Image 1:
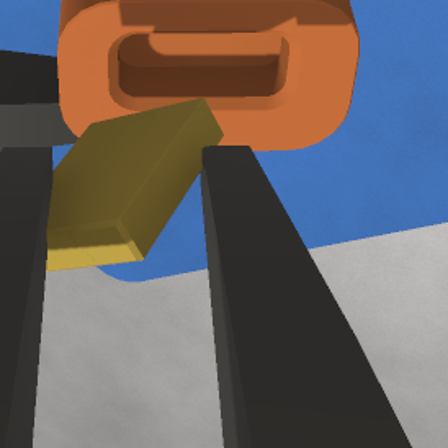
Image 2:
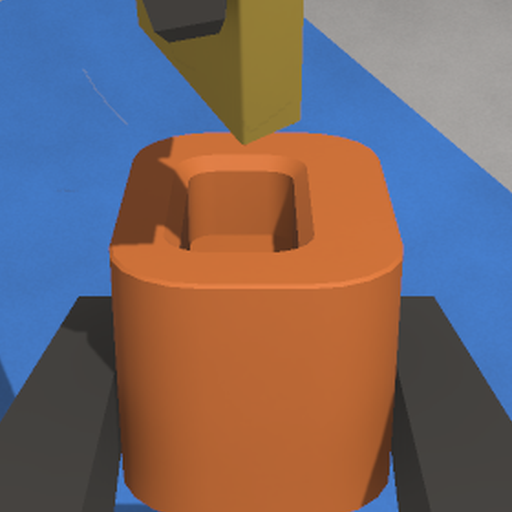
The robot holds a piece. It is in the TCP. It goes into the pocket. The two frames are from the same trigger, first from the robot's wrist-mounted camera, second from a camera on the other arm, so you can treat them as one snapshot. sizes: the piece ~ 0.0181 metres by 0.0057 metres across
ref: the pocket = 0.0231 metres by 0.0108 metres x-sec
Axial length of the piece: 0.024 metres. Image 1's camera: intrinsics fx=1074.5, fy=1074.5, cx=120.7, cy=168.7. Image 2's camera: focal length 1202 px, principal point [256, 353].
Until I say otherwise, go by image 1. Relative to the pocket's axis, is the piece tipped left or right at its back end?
Left
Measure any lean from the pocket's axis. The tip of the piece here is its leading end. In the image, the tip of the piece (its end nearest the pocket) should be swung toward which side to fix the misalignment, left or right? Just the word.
left
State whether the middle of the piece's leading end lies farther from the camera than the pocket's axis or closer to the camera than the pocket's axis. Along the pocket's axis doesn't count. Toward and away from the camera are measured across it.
Closer
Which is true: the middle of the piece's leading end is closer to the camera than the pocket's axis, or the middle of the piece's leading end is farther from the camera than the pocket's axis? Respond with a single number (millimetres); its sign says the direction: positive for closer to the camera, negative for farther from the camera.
2
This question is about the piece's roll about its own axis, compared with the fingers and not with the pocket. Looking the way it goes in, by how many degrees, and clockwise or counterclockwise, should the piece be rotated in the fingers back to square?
It should be rotated 31° clockwise back to square.
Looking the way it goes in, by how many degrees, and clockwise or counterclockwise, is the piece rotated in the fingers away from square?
It's rotated 31° counterclockwise away from square.
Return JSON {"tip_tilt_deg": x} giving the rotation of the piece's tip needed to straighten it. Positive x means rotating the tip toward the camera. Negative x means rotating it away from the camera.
{"tip_tilt_deg": 3}
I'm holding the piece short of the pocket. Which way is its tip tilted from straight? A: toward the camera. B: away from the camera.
B
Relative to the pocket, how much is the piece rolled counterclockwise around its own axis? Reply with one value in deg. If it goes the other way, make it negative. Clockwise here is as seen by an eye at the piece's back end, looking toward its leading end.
31
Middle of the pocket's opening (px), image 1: [203, 71]
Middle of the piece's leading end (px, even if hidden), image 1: [156, 127]
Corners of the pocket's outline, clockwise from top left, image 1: [117, 39], [292, 38], [285, 102], [118, 103]
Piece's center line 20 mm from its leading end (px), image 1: [82, 228]
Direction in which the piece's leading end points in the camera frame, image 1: [0.44, -0.60, 0.67]
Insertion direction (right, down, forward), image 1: [0.00, -0.67, 0.74]
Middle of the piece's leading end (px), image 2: [216, 74]
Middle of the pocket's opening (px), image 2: [240, 198]
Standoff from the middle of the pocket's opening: 14 mm
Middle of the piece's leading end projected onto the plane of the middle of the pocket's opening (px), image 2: [219, 225]
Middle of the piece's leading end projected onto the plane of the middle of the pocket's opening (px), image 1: [154, 61]
